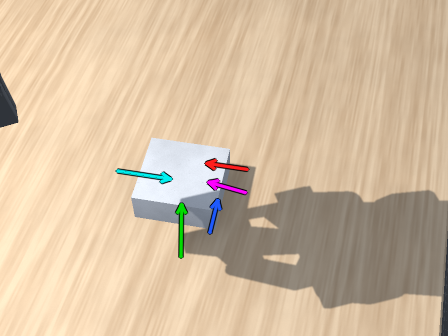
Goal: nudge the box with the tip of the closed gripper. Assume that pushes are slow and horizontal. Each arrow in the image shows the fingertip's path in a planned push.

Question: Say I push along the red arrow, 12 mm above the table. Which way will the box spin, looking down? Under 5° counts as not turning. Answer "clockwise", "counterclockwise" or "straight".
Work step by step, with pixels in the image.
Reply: The push goes from [247, 169] to [206, 163].
In the image, it goes mostly left.
The center of mass is at [182, 182].
The push's line passes above the center of mass.
Pushing left, above the center of mass, turns it counterclockwise.
Answer: counterclockwise
